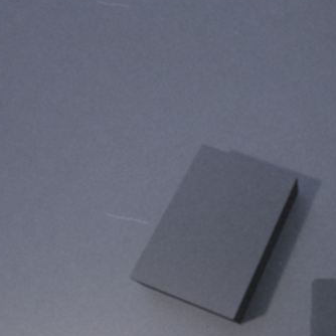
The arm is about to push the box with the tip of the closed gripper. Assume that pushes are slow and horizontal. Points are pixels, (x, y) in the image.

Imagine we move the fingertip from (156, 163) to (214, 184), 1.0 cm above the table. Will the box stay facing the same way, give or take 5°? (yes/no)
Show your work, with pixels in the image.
In the image, it goes mostly right.
The center of mass is at (220, 231).
The push's line passes above the center of mass.
Pushing right, above the center of mass, turns it clockwise.
Answer: no
